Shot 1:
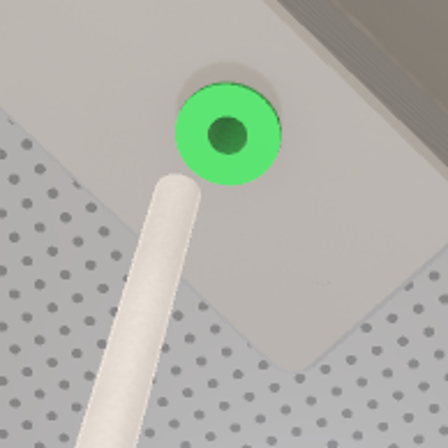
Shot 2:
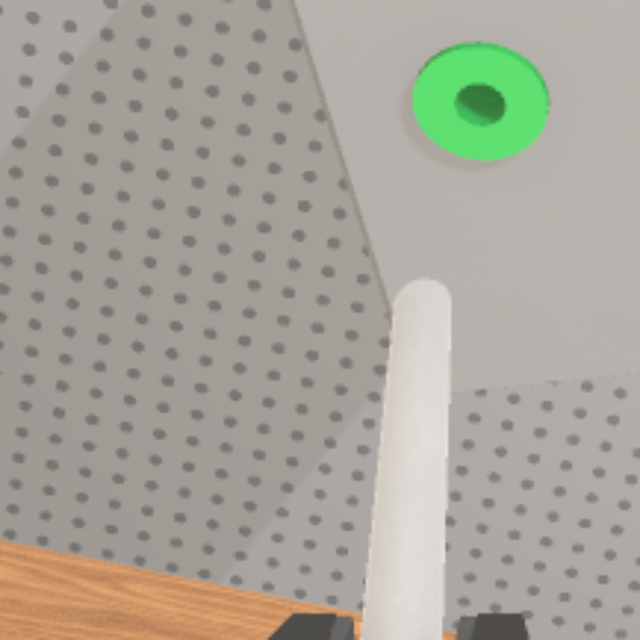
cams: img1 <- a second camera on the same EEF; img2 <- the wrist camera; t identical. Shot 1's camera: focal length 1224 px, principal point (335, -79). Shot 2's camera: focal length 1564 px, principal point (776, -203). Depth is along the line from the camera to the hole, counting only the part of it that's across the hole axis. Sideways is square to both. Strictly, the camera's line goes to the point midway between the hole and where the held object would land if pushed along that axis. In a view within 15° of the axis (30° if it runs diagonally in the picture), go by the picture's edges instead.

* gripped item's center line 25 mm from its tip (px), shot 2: (414, 433)
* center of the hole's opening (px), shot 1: (227, 135)
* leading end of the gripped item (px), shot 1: (178, 191)
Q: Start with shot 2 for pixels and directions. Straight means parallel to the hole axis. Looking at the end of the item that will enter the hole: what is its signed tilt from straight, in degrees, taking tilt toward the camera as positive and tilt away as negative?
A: -16°
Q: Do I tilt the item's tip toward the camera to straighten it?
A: Yes.
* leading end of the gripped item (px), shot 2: (423, 305)
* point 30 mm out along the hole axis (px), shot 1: (192, 214)
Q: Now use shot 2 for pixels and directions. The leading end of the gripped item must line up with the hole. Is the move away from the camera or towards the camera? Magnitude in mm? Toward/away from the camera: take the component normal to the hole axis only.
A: 4.4 mm towards
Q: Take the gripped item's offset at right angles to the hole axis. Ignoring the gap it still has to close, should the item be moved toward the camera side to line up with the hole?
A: Yes
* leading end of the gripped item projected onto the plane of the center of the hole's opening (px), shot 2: (473, 132)
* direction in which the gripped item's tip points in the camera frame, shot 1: [0.08, -0.48, 0.87]
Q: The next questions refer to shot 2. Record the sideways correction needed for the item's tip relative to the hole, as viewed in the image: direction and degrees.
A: Right, 6°
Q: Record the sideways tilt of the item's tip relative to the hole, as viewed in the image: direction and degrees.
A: Left, 6°
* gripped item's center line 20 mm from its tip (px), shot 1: (146, 301)
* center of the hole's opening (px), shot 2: (480, 105)
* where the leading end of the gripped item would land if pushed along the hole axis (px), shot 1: (217, 111)
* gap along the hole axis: 31.7 mm
